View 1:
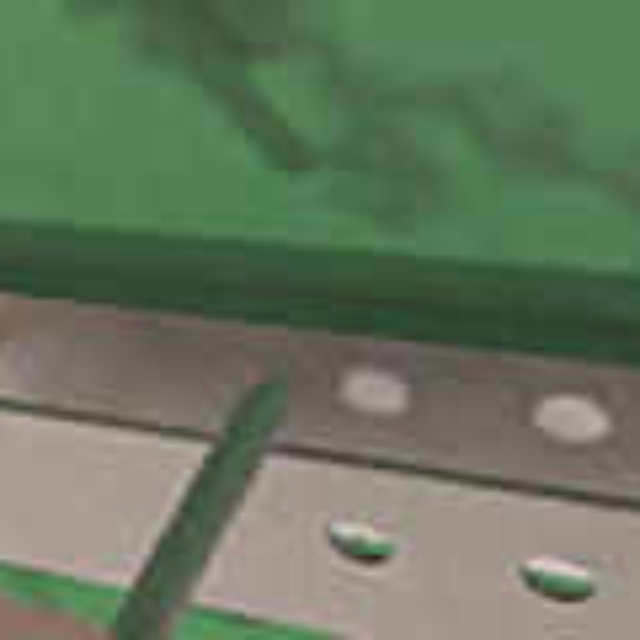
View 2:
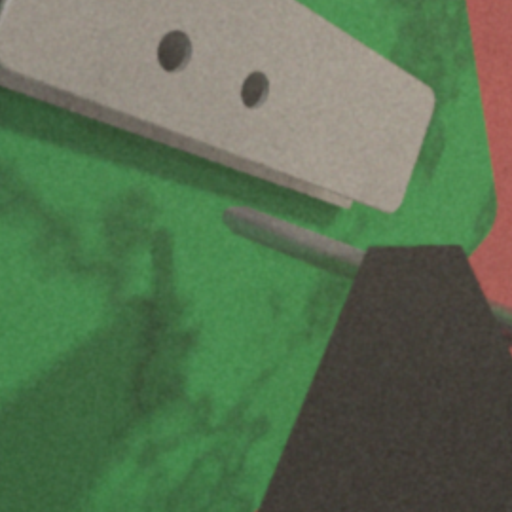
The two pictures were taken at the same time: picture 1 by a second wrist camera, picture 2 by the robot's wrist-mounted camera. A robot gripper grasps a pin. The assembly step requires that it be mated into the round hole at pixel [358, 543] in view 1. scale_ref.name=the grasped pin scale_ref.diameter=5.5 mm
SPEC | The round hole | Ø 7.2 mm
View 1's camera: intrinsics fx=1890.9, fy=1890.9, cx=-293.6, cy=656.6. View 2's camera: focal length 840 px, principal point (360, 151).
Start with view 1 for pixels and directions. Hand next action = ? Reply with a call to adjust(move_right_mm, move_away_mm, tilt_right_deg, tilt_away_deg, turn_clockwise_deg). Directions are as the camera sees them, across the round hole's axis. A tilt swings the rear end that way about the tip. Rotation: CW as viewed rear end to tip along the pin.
adjust(14.5, 18.8, 0, 0, 0)
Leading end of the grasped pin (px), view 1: (276, 387)
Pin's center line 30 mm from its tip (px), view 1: (143, 623)
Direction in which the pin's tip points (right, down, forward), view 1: [0.52, -0.78, 0.35]
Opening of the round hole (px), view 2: (255, 90)
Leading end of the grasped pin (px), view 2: (228, 215)
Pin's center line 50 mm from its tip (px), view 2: (454, 304)
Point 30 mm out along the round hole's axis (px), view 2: (384, 123)
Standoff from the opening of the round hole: 0.2 mm
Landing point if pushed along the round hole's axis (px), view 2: (228, 215)
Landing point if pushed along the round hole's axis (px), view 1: (276, 386)
